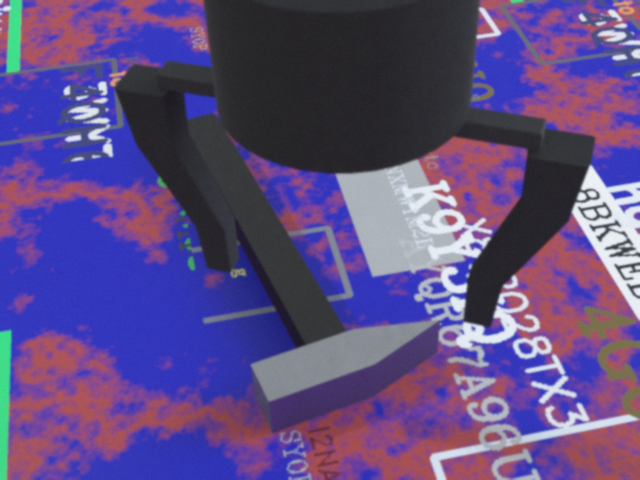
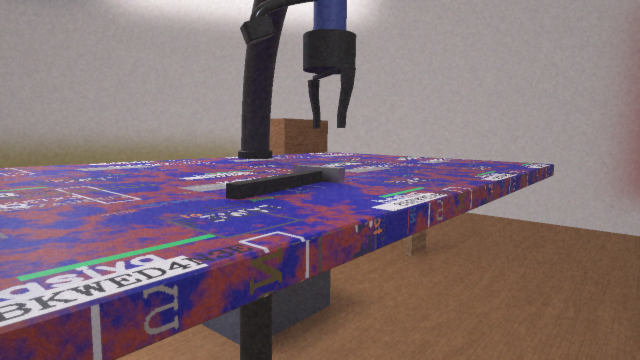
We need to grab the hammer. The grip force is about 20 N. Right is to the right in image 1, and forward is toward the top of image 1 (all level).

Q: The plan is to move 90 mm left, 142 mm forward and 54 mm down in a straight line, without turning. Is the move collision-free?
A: Yes.
